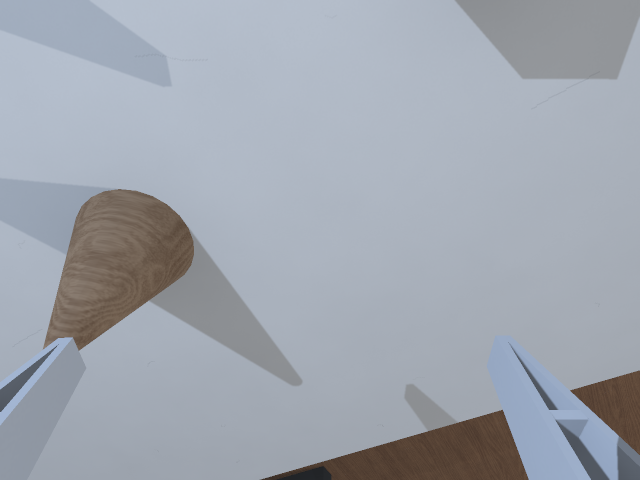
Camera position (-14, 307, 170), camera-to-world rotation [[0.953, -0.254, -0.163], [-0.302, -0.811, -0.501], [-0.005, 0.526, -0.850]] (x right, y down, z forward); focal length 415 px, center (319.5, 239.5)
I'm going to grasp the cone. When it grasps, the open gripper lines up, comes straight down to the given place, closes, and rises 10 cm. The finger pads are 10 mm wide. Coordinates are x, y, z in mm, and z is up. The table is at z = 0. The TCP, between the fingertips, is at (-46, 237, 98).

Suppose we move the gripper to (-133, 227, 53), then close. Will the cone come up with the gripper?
Yes
